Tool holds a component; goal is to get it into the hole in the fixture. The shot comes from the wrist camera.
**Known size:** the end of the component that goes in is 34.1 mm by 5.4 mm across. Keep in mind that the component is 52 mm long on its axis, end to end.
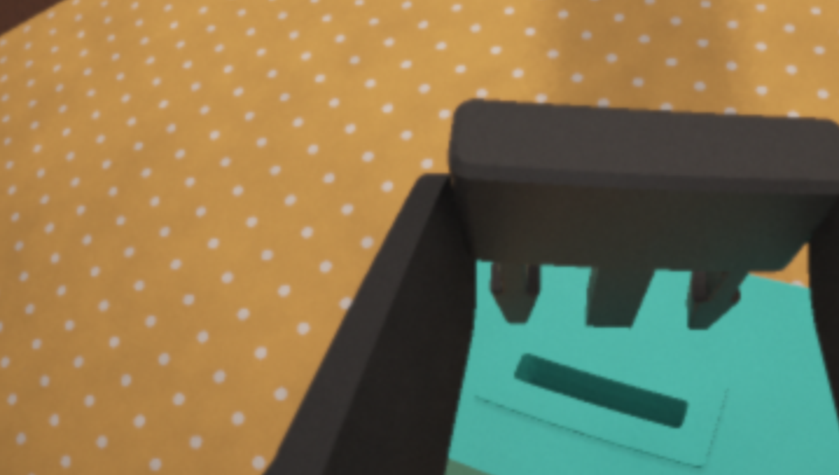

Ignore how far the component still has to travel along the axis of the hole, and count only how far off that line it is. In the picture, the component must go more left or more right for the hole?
More left
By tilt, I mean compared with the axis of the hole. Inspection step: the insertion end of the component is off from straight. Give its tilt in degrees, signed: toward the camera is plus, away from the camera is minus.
-10°
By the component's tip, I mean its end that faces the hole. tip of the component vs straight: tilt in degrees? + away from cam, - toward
+10°
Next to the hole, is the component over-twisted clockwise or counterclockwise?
counterclockwise
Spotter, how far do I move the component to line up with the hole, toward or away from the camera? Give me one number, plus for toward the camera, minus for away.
-1.9 mm
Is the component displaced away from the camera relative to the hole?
No
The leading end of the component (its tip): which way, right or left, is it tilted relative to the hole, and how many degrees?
Left, 6°
